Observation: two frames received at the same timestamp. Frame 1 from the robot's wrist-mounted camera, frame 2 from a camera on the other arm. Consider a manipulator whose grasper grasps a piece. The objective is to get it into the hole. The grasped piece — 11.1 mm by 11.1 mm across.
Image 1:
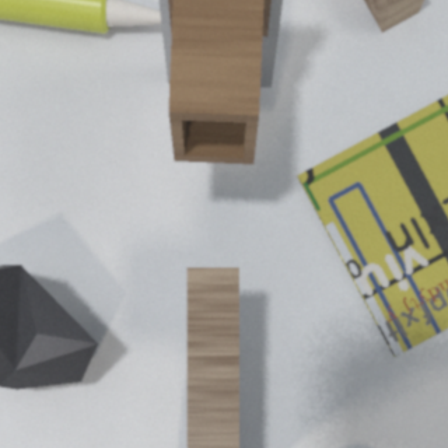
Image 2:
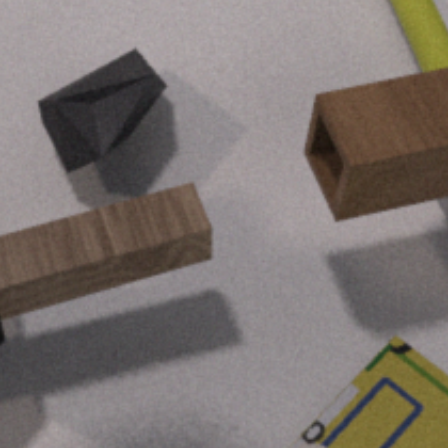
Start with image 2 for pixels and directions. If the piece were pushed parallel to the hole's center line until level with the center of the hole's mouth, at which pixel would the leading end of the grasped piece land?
(319, 195)
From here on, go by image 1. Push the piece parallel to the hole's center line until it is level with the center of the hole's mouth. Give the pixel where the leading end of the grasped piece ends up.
(217, 167)
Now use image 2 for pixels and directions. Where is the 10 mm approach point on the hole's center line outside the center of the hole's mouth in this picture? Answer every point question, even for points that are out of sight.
(275, 169)
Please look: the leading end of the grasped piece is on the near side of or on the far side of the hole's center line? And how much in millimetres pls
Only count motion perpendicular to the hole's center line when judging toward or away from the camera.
Far side, 8.3 mm
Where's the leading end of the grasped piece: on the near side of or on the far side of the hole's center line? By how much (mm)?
Far side, 8.3 mm
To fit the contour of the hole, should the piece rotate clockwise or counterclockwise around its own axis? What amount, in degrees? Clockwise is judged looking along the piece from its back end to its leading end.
Counterclockwise, 0.2°
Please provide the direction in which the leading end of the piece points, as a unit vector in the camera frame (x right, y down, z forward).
[0.96, -0.27, 0.11]
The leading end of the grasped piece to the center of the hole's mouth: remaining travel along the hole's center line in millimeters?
23.8 mm
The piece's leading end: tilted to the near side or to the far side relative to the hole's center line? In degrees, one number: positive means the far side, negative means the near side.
-1.1
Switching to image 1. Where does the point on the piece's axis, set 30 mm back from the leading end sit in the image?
(213, 412)
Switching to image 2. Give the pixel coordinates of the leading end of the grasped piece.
(202, 220)
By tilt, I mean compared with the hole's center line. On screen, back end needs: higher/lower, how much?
Higher, 3.5°
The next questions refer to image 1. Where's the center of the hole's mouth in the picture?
(213, 140)
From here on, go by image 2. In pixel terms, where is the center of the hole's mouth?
(325, 158)
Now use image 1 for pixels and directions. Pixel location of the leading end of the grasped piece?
(213, 275)
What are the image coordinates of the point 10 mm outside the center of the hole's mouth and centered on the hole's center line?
(211, 188)
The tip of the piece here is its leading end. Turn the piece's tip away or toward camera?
away
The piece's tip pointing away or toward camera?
toward
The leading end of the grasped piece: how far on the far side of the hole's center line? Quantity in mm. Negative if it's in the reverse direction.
10.5
